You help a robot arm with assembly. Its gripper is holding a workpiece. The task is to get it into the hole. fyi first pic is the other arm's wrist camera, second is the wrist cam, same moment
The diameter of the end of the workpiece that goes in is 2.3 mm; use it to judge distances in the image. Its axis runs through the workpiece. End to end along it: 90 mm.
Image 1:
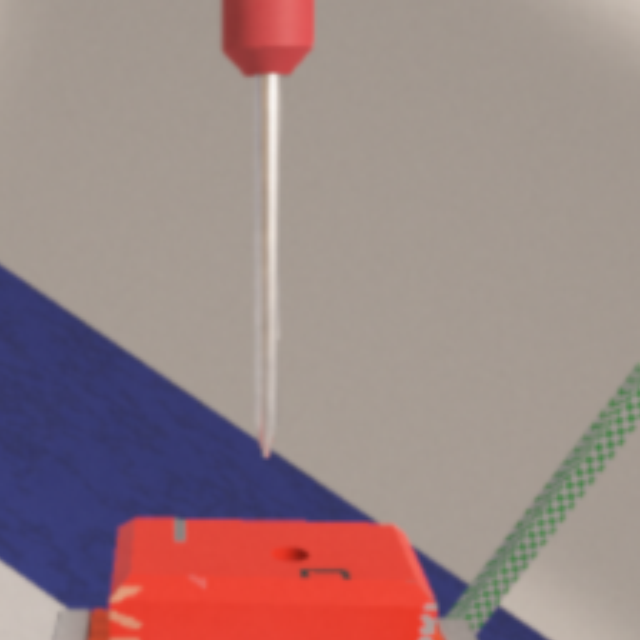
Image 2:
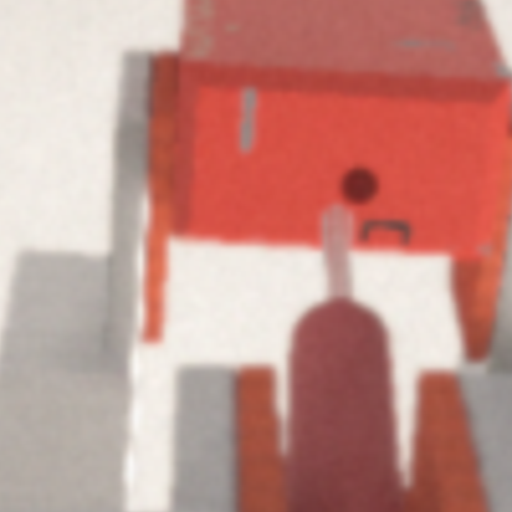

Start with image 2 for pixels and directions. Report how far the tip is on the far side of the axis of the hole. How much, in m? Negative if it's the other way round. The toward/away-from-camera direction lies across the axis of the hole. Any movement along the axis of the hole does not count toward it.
-0.0023
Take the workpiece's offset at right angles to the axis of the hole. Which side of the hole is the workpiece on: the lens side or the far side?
the lens side
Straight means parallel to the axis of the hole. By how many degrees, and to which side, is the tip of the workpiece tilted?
2° to the right
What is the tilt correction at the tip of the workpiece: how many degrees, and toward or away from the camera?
5° toward the camera
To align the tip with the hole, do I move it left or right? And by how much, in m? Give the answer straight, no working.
0.0023 m right
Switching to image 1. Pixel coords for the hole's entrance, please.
x=290, y=554
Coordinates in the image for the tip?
x=266, y=457
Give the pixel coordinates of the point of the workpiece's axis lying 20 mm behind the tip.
x=266, y=232
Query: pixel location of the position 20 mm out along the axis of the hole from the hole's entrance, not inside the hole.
x=306, y=347
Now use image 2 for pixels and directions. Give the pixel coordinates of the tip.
x=336, y=205
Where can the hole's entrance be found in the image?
x=359, y=185
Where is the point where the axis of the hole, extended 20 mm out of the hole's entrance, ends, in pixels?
x=374, y=275
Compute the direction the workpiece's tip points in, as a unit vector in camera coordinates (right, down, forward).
[0.05, -0.39, 0.92]
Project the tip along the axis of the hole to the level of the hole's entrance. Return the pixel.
x=331, y=166
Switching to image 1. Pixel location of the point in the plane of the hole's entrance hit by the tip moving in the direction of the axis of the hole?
x=260, y=546
